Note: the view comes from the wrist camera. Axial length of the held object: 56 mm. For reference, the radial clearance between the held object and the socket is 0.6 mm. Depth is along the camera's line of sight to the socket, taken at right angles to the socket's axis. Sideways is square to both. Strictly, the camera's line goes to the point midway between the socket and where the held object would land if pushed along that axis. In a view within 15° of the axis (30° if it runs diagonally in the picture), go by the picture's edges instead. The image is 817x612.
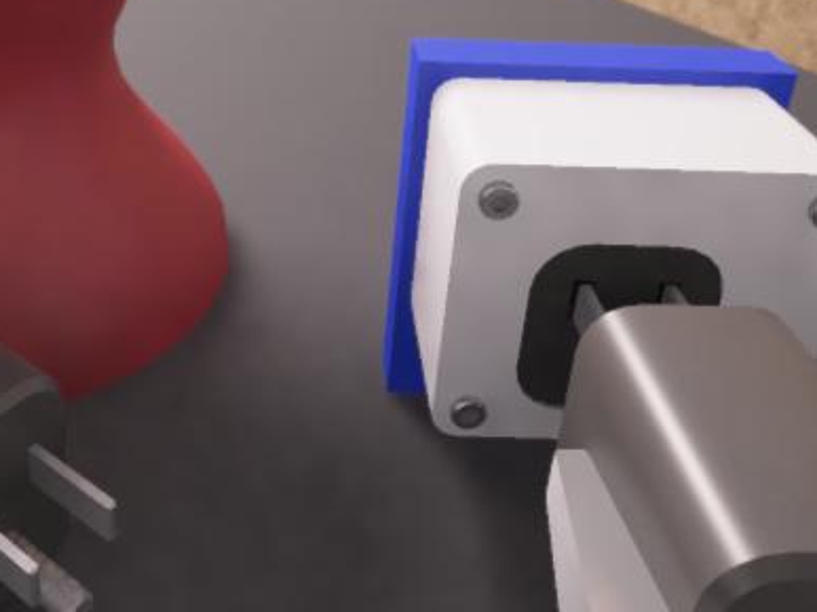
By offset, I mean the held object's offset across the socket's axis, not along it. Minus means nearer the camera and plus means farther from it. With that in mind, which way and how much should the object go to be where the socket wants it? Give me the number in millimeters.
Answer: +0.9 mm
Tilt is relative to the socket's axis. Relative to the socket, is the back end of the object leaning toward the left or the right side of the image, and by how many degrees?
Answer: Toward the right side, 2 degrees
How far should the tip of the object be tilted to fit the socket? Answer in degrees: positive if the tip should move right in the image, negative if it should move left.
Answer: +2°
